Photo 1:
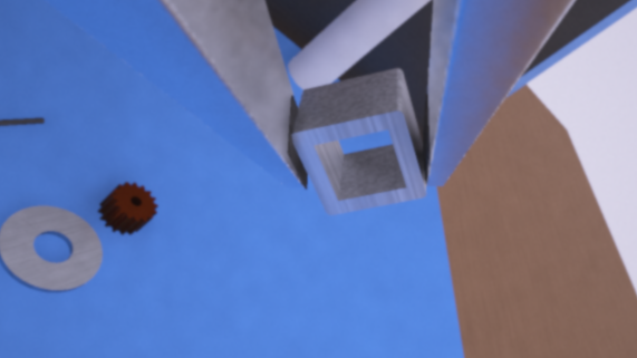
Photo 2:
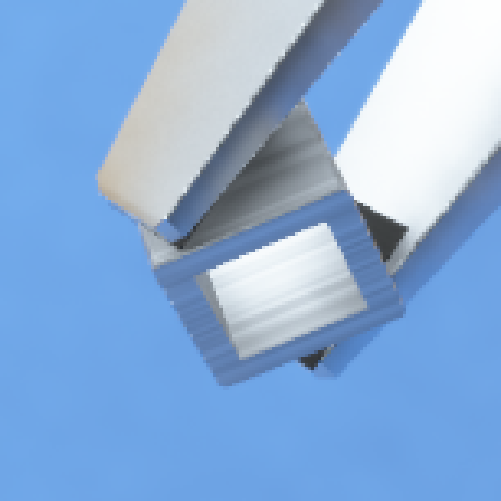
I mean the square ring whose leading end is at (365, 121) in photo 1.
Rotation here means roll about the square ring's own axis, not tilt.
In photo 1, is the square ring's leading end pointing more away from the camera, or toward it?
away

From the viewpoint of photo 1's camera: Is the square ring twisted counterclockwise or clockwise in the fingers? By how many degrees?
counterclockwise, 14°

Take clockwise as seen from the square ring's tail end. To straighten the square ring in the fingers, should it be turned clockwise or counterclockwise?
clockwise

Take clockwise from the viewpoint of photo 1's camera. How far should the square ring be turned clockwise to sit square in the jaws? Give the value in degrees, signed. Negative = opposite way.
14
